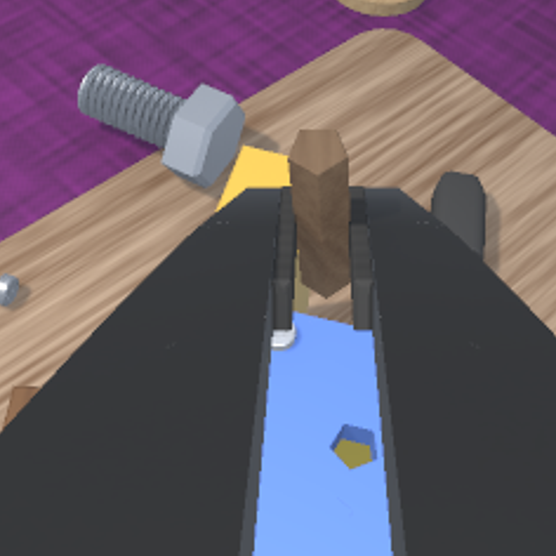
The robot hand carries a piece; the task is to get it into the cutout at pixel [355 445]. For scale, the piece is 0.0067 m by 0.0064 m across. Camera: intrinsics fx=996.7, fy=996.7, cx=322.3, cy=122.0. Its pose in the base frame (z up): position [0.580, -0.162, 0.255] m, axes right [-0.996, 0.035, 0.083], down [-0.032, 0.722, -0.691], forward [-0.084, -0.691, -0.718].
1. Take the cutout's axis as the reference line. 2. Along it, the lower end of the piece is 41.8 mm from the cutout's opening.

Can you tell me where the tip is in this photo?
[326, 275]
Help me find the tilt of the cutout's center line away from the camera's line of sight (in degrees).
27
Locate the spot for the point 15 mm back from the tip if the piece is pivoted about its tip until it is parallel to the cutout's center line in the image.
[336, 204]
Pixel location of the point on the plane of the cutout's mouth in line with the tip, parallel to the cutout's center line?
[304, 424]
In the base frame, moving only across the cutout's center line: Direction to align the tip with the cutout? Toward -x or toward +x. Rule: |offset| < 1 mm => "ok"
-x
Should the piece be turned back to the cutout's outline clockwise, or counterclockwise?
clockwise
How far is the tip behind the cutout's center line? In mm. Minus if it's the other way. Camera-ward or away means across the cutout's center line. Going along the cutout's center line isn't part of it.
1.8
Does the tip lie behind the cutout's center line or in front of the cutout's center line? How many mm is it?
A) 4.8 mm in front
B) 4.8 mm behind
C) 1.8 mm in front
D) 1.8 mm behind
D
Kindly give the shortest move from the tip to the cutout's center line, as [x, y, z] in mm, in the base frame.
[-8.1, 3.6, 0.0]
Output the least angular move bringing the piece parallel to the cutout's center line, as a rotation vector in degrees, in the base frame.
[5, -7, 0]
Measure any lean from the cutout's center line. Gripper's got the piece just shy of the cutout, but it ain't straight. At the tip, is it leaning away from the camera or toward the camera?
Away
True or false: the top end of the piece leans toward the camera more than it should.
True
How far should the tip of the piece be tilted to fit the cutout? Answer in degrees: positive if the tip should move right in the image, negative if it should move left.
-6°
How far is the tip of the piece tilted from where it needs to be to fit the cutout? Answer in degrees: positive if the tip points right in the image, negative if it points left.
+6°
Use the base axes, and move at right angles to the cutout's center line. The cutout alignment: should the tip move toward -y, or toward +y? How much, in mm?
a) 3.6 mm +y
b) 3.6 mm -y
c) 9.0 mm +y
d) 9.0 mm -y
a
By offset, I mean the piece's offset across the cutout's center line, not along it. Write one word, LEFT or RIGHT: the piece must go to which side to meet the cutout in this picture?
RIGHT
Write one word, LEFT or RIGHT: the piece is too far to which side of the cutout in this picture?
LEFT
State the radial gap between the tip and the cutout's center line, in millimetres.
8.9
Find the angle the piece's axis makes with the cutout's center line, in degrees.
9
